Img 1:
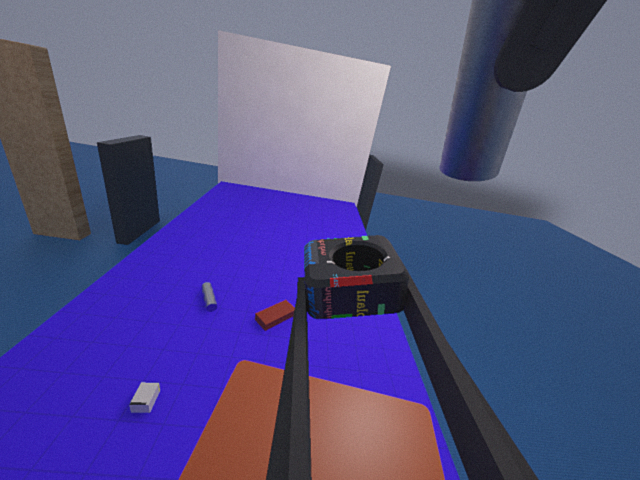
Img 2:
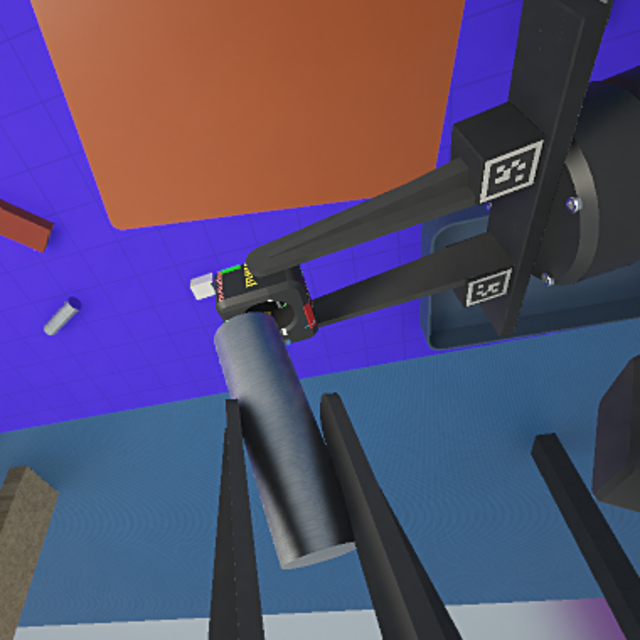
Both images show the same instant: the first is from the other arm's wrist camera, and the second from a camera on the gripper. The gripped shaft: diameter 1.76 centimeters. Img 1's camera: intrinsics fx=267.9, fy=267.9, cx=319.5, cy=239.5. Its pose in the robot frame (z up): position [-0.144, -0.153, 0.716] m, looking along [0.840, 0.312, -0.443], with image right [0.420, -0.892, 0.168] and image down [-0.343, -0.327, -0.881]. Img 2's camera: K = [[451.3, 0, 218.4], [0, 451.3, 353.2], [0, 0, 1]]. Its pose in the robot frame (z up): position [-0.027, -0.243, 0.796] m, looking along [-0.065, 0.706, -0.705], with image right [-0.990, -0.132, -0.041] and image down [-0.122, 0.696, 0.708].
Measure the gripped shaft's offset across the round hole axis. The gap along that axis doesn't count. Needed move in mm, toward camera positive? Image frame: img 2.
-35.1 mm
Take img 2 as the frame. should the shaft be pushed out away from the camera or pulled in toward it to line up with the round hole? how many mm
pushed out away from the camera, 35.1 mm
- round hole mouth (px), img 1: (357, 254)
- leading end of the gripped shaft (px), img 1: (468, 169)
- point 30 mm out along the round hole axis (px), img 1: (359, 175)
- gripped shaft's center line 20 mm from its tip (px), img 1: (485, 102)
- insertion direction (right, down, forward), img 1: [0.05, 0.88, 0.47]
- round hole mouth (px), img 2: (268, 320)
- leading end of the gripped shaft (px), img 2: (245, 333)
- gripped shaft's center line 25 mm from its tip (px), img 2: (273, 414)
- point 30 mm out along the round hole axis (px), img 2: (278, 391)
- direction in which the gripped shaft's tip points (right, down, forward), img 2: [-0.24, -0.80, 0.54]
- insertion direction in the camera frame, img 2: [-0.05, -0.83, 0.55]
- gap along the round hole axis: 30.0 mm
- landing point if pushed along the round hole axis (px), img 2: (237, 254)
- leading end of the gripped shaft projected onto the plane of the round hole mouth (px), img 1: (451, 247)
